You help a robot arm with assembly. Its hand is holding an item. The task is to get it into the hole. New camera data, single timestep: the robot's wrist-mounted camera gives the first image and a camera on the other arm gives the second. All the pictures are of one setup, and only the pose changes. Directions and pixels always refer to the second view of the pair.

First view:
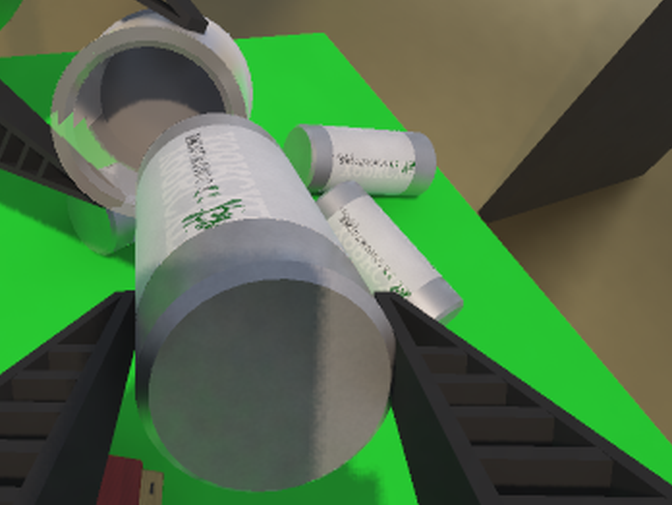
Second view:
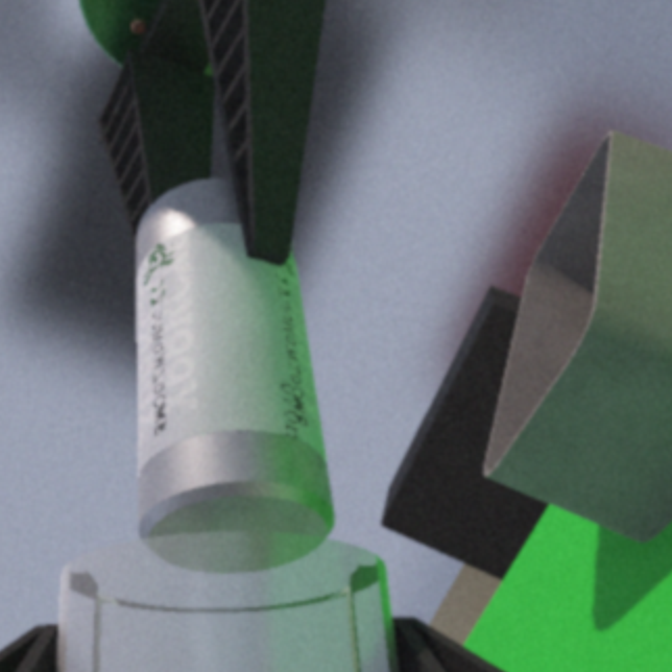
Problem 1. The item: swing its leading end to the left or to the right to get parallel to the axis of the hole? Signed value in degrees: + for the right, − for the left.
-2
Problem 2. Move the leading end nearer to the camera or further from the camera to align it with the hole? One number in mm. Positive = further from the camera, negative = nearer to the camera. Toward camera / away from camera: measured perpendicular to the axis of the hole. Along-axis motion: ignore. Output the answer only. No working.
-23
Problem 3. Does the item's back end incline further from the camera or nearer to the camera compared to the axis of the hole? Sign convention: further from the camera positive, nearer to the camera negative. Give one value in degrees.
8

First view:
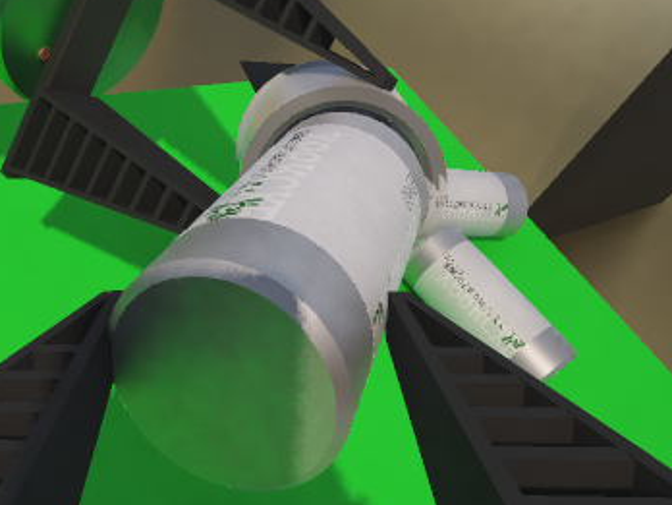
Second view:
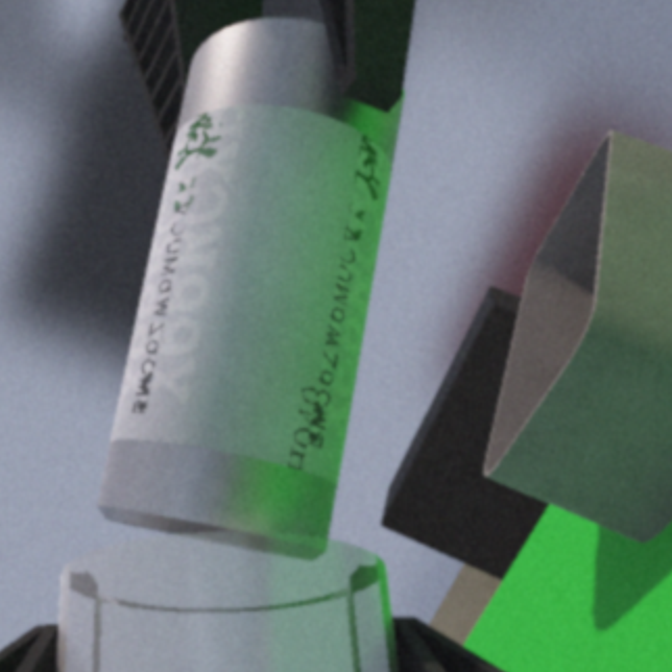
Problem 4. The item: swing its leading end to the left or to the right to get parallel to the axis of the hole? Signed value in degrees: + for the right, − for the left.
13
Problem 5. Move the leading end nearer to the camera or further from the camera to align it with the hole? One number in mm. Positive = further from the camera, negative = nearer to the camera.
1
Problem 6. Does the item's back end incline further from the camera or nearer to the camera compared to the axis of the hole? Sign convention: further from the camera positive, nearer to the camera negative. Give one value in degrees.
-16

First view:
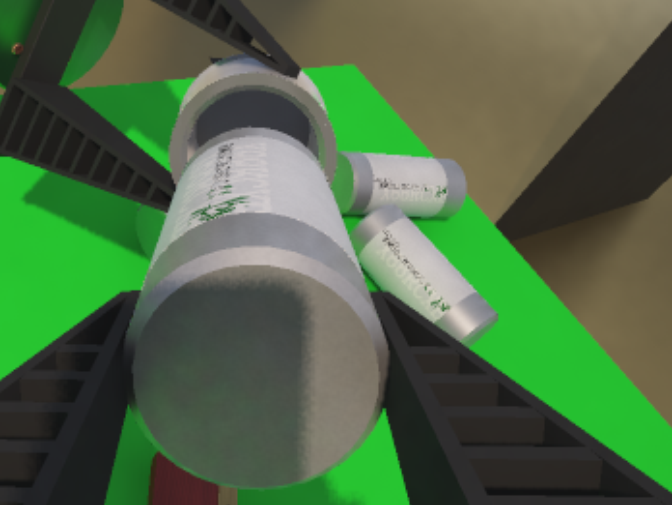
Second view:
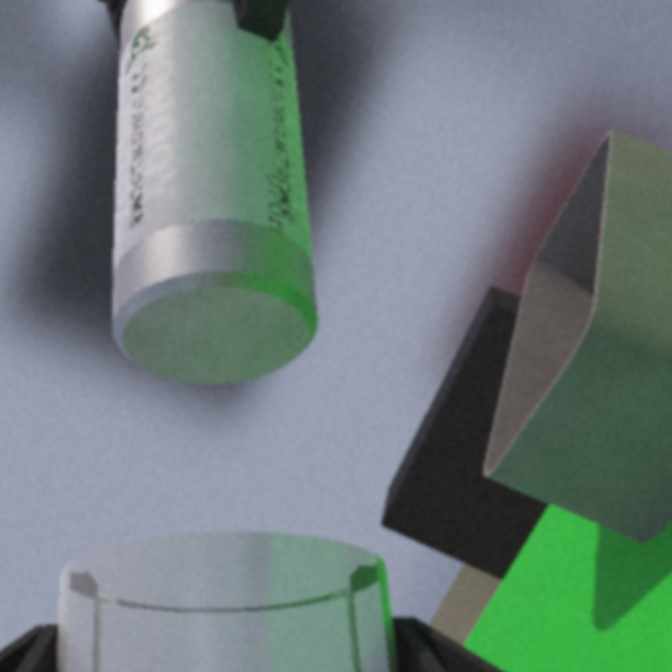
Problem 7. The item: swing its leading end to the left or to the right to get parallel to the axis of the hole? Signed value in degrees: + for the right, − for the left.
0
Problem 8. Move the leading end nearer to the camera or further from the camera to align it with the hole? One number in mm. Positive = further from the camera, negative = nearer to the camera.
0
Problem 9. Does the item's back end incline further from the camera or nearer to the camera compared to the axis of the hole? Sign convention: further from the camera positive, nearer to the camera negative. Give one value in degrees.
0

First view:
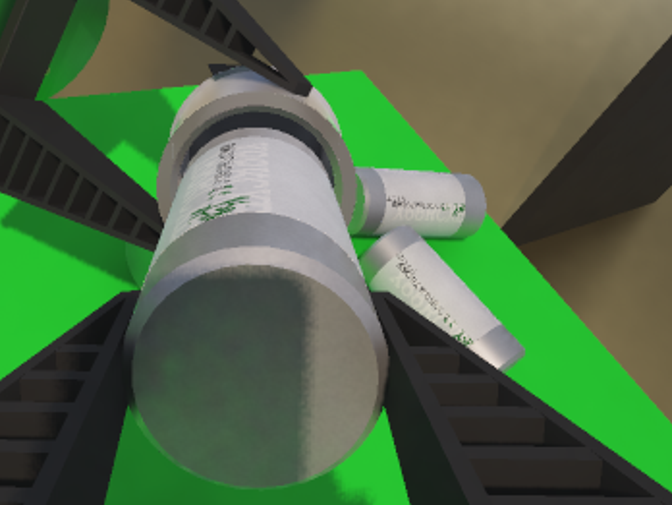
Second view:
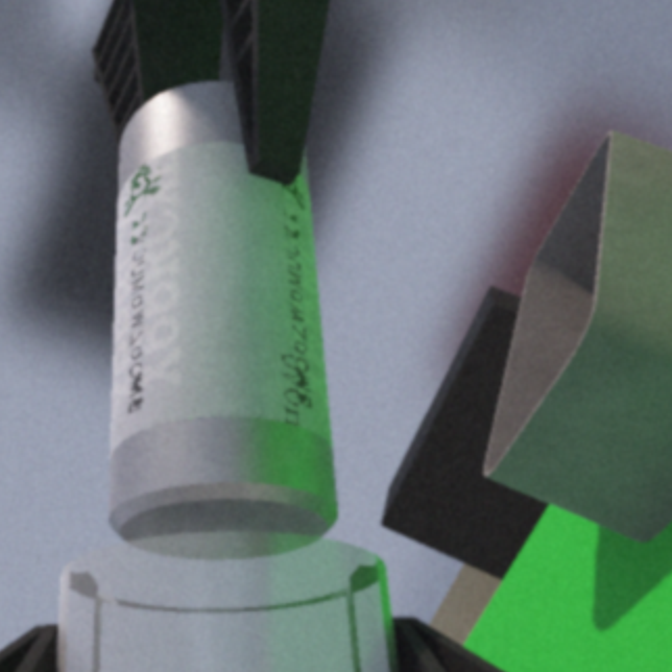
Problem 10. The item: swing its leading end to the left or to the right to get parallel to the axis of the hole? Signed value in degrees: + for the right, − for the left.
0
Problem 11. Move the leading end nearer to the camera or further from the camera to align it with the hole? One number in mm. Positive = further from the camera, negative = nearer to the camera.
0
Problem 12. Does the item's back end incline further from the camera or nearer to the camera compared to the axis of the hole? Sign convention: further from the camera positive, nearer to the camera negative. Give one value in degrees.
0

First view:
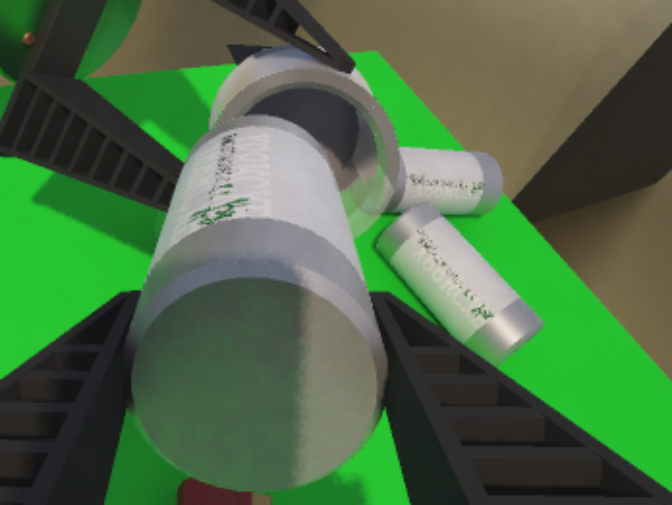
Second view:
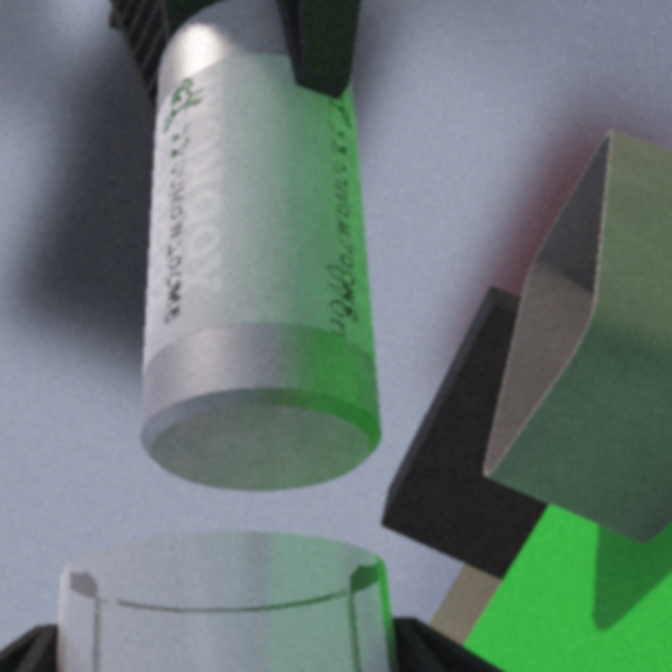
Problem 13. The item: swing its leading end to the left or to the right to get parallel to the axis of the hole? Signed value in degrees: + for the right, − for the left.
2
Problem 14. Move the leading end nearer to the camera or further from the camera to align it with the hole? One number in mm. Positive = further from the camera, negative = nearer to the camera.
11
